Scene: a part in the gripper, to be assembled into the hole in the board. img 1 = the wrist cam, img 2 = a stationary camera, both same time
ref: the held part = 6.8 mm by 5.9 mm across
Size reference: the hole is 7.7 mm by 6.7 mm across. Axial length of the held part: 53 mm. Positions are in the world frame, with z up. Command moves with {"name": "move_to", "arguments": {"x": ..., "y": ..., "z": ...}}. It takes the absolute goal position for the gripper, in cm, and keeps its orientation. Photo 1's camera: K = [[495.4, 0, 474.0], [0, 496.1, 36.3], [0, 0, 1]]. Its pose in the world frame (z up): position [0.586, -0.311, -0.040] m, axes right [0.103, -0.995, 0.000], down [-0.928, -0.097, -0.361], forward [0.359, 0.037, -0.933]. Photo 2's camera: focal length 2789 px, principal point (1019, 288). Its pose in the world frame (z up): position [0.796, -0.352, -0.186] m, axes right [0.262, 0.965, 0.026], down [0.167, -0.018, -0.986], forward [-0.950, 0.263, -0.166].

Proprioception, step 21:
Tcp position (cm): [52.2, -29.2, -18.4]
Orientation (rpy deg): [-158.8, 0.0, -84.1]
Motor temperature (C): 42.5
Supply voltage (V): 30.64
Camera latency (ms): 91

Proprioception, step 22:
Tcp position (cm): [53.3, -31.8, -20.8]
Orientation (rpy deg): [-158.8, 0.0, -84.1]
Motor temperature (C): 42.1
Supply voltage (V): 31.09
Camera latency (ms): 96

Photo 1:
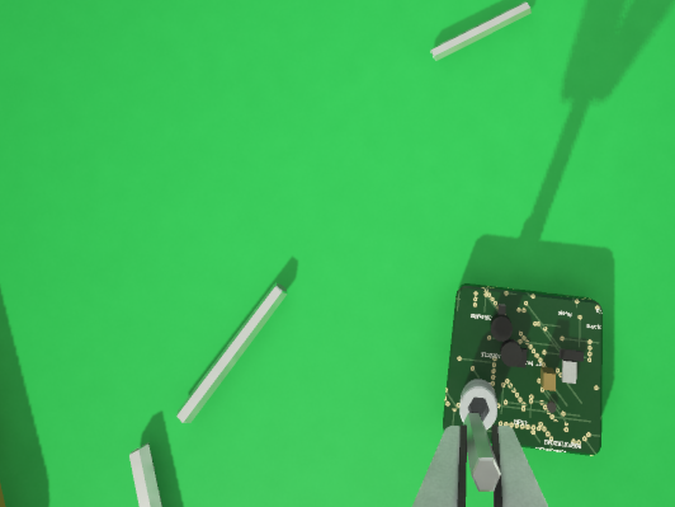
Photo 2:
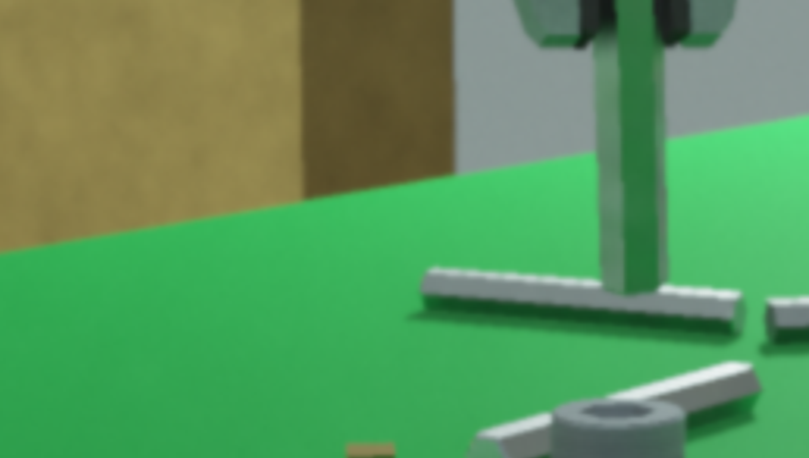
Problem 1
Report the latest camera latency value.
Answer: 96 ms
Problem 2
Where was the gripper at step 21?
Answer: [52.2, -29.2, -18.4]
